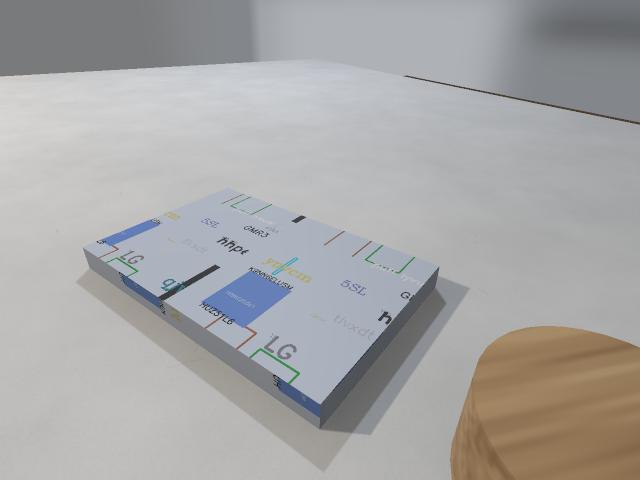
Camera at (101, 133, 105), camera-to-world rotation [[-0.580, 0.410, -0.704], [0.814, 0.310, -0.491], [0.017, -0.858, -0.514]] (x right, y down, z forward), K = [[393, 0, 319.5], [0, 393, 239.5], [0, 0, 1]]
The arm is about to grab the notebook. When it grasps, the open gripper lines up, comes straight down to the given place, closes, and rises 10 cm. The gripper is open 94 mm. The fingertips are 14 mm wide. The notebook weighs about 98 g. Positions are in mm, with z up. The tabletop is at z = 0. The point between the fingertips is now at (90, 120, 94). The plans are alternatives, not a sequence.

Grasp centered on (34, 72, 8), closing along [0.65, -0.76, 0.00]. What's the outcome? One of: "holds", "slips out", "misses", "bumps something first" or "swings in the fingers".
slips out

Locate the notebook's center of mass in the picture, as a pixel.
(257, 267)

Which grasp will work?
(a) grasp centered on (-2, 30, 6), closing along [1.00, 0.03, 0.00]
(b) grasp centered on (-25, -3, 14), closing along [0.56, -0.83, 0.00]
(a)

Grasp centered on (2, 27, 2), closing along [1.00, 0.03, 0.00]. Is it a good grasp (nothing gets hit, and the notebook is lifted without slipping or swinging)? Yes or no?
Yes

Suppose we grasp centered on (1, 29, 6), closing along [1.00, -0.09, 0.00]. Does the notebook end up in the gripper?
Yes

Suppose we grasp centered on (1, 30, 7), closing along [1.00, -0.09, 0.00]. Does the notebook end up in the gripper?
Yes

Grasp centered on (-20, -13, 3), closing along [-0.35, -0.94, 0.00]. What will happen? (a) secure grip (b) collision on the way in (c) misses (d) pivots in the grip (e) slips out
b
